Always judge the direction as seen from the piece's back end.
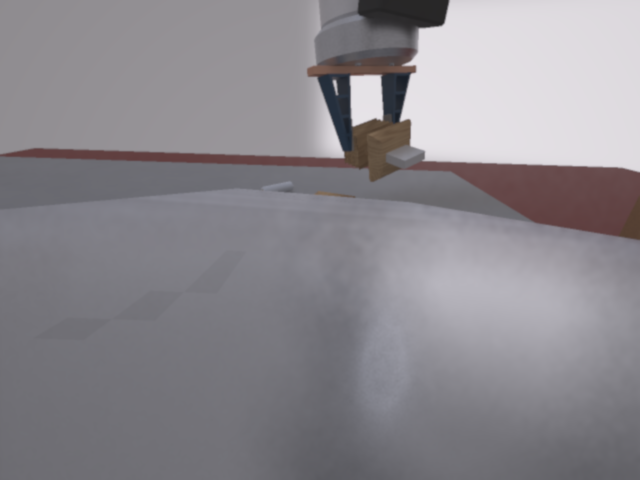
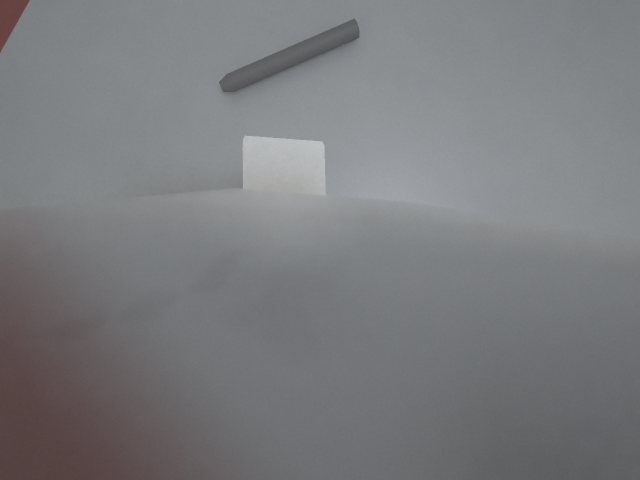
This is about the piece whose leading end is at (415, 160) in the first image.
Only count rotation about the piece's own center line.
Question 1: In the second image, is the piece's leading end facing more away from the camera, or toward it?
away
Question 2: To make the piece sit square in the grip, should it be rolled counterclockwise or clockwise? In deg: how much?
counterclockwise, 11 deg
